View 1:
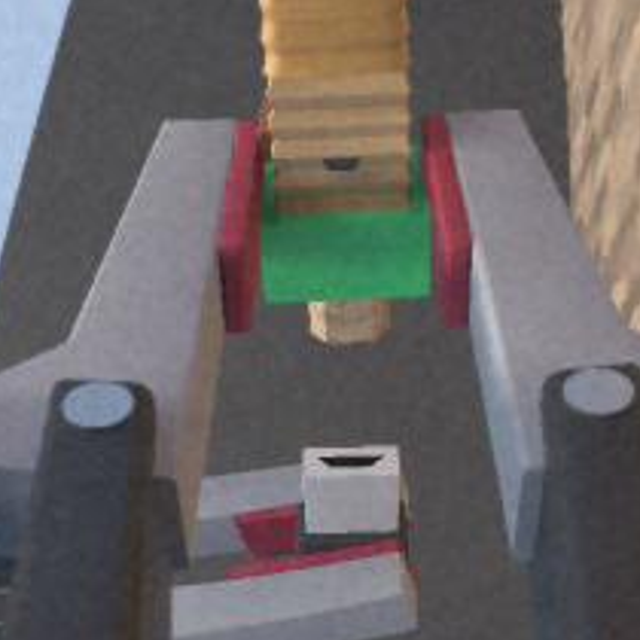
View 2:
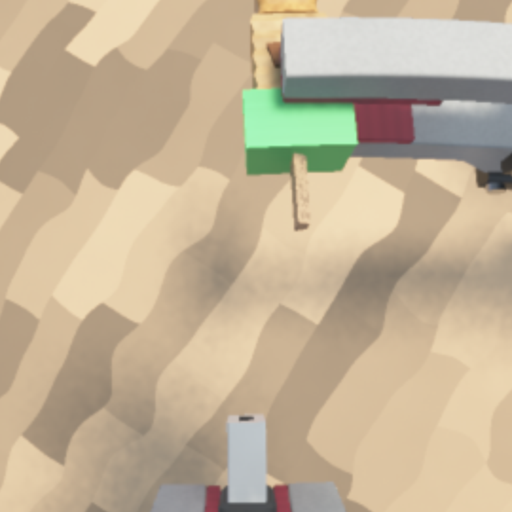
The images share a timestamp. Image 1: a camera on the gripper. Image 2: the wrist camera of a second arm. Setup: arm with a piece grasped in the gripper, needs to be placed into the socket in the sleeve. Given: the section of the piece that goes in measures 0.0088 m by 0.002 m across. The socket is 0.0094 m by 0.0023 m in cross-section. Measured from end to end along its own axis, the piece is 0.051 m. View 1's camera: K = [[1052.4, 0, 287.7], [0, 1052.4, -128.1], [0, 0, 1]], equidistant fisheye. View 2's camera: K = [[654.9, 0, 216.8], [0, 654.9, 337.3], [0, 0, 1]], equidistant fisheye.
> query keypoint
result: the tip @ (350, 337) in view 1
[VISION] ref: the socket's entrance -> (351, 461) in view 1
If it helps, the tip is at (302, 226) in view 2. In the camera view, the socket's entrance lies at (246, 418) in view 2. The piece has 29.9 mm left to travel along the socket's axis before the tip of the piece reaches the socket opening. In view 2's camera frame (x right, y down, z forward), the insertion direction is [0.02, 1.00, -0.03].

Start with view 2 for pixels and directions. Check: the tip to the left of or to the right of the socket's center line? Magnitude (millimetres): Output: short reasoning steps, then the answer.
Tip at (302, 226), socket at (246, 418)
Gap along the axis ≈ 29.9 mm
Pushed straight in, it lands at (307, 417)
Its miss has a component of 61.2 px right
Scale that way ≈ 6.41 px/mm
Offset = 61.2 / 6.41 = 9.5 mm
Final answer: 9.5 mm right

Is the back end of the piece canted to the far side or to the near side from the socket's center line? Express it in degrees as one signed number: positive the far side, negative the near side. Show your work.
If it were straight, the piece would be seen about 101° from end-on
It's seen about 100° from end-on
Its back end leans 101 - 100 = 1° to the near side, so its tip points to the far side
Final answer: -1

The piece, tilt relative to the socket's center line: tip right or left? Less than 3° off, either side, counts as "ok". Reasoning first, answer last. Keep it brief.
Tip at (302, 226)
30 mm back along its center line: (289, 54)
If it were straight, that would be at (294, 55)
The difference has a component of 5.0 px left
At about 5.94 px/mm, that's 5.0 / 5.94 = 0.8 mm
Its back end leans asin(0.8 / 30) = 2° that way, so its tip points right
Final answer: ok

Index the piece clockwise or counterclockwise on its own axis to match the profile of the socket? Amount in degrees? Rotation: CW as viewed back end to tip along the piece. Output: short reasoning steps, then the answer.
Across its tip, its midline runs from (296, 227) to (309, 226)
Matched to the socket, that would run from (296, 227) to (309, 226)
So it's rolled about 0°
Final answer: 0°

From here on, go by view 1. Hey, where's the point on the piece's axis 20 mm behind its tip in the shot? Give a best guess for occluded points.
(343, 184)

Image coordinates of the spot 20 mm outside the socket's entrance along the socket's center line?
(349, 351)

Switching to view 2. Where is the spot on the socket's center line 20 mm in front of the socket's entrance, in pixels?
(243, 290)

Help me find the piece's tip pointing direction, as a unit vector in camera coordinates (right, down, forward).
[0.05, 1.00, -0.01]

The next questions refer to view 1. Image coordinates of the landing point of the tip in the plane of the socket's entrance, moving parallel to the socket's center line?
(353, 511)

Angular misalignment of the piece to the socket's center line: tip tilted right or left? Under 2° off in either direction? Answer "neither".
neither
